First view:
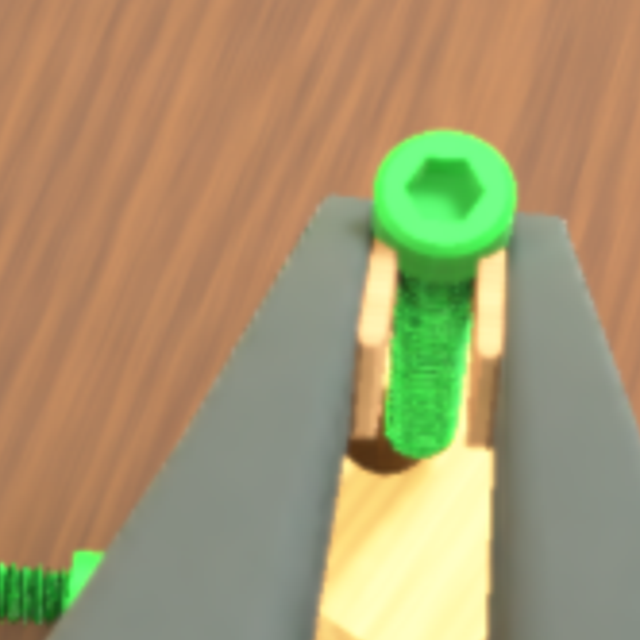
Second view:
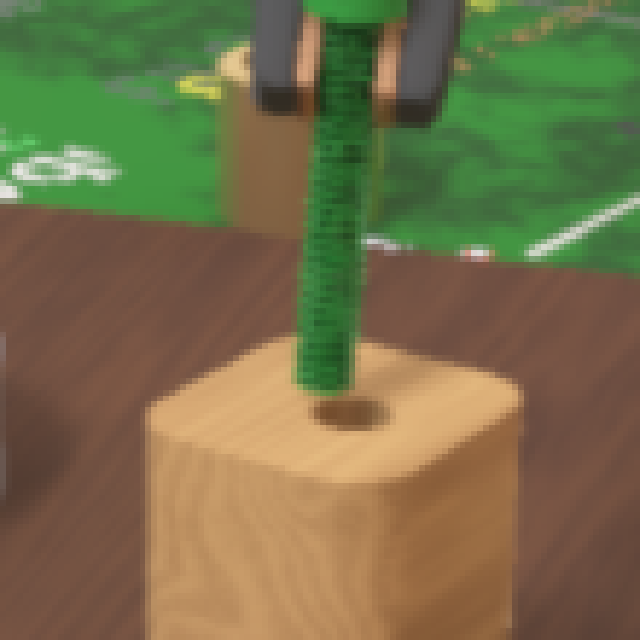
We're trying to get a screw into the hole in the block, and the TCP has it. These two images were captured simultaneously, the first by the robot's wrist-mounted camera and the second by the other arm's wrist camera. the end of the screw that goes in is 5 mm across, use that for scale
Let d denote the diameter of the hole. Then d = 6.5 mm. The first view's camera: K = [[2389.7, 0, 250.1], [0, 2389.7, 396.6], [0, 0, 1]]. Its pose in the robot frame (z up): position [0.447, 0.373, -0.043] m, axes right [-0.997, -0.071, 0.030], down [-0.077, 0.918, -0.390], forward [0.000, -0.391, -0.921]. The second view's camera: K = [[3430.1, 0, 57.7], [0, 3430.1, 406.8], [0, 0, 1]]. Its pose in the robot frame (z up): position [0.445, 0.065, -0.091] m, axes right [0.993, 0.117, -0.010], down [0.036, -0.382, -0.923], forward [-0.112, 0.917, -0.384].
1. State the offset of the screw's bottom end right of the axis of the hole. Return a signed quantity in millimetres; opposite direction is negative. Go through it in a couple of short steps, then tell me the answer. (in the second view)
Tip at [323, 383], hole at [352, 414]
Gap along the axis ≈ 2.3 mm
Pushed straight in, it lands at [322, 411]
Its miss has a component of 30.2 px left
Scale that way ≈ 12.97 px/mm
Offset = 30.2 / 12.97 = 2.3 mm
=> -2.3
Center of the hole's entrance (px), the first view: [384, 431]
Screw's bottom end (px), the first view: [421, 427]
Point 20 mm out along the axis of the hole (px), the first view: [411, 306]
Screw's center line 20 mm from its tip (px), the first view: [434, 298]
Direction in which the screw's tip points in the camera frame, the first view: [0.03, 0.39, 0.92]
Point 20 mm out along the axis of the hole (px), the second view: [358, 168]
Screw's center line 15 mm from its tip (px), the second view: [338, 200]
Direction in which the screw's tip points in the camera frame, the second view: [-0.05, 0.92, 0.39]
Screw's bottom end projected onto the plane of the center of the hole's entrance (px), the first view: [418, 439]

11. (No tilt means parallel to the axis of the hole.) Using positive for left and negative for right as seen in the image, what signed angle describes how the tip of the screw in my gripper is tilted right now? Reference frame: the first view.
-3°

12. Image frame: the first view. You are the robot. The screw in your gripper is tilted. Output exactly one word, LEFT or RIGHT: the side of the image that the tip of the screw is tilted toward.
RIGHT
